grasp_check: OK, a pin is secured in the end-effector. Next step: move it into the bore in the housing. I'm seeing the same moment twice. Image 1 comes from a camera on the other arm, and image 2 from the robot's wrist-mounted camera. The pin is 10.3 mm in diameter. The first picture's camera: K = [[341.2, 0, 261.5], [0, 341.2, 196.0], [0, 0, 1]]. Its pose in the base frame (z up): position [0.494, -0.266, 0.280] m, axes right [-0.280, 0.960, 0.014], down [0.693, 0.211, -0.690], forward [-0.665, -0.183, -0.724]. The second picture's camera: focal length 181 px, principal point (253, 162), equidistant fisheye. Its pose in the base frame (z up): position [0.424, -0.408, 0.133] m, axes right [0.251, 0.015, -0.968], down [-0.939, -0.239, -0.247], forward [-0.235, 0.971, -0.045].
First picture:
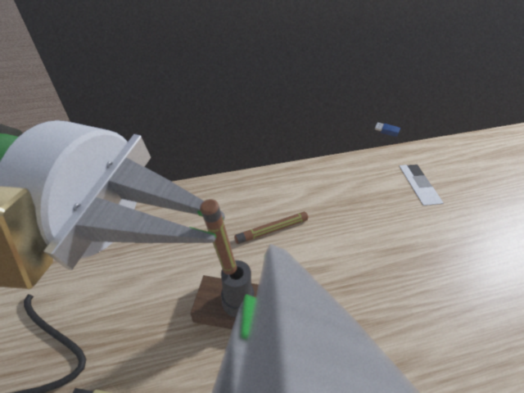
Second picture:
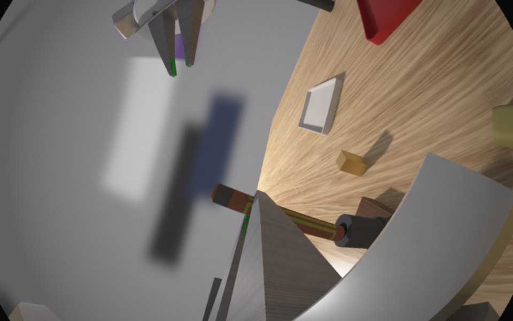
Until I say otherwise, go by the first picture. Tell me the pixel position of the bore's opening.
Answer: (236, 273)
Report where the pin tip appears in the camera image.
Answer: (229, 268)
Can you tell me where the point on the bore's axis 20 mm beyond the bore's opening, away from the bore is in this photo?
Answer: (234, 257)
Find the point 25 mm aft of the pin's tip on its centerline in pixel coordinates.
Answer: (224, 252)
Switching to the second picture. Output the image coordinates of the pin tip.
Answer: (340, 234)
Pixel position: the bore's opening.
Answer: (341, 230)
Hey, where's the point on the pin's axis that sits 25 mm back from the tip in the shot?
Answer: (308, 225)
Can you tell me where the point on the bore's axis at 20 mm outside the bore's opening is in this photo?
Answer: (315, 226)
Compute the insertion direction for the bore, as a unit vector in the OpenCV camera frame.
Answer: [0.97, 0.25, 0.05]
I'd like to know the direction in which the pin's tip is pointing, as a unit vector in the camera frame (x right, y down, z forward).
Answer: [0.92, 0.37, 0.11]
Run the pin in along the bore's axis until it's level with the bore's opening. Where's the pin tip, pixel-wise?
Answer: (344, 234)
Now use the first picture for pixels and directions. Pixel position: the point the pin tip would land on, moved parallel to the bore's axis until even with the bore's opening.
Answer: (230, 270)
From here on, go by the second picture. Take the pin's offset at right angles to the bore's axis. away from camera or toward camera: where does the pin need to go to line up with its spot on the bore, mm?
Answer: away from camera, 3.9 mm
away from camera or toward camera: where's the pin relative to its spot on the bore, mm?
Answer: toward camera, 3.9 mm
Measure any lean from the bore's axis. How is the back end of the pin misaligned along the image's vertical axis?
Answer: Tilted up
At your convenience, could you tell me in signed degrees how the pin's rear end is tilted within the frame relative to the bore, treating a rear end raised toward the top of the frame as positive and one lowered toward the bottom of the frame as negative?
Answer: +6°
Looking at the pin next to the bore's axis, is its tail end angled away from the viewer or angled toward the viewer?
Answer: Toward
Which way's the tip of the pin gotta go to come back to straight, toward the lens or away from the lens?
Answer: Toward
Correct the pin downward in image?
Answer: No
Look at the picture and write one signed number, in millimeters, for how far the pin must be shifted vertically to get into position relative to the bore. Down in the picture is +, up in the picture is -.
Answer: -2.8 mm
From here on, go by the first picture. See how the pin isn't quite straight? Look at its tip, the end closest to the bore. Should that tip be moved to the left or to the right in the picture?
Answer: Left
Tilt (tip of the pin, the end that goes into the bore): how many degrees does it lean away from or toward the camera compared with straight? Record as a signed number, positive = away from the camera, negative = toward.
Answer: 7°
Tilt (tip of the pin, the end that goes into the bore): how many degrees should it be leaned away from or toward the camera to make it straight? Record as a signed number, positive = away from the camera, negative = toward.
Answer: -7°
